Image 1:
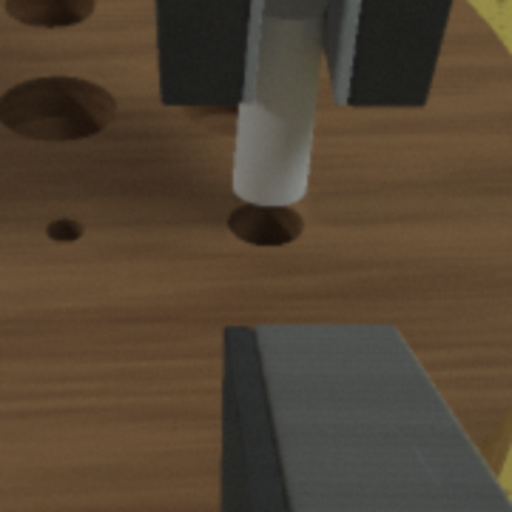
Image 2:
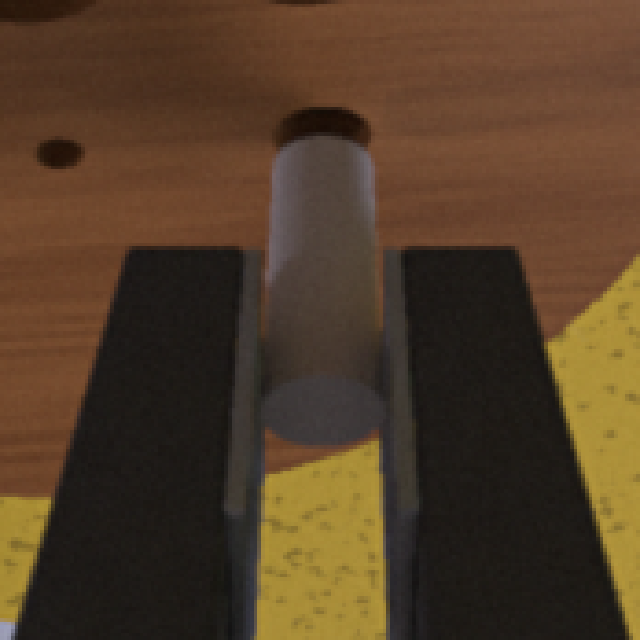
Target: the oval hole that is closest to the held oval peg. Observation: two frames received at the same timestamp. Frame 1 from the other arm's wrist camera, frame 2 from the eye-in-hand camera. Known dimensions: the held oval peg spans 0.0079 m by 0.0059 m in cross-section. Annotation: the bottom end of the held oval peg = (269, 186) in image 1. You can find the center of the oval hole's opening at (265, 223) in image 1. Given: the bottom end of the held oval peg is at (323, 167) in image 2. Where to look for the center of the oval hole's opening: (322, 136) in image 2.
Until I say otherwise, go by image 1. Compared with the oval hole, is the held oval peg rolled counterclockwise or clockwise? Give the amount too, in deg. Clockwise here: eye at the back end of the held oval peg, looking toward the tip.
Clockwise, 4 degrees
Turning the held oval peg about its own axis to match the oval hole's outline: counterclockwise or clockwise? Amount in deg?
Counterclockwise, 4 degrees
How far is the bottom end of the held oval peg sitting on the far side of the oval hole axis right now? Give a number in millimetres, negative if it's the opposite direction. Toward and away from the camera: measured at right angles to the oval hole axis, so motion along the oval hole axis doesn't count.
0.9
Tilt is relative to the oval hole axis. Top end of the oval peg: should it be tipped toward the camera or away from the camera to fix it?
toward
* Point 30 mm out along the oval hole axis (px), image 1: (297, 11)
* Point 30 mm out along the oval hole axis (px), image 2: (331, 451)
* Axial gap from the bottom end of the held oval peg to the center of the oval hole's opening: 4.8 mm
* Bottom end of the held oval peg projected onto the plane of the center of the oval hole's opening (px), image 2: (321, 127)
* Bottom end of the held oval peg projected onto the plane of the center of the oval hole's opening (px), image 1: (264, 217)
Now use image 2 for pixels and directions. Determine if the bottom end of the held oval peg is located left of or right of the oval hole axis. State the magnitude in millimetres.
0.0 mm
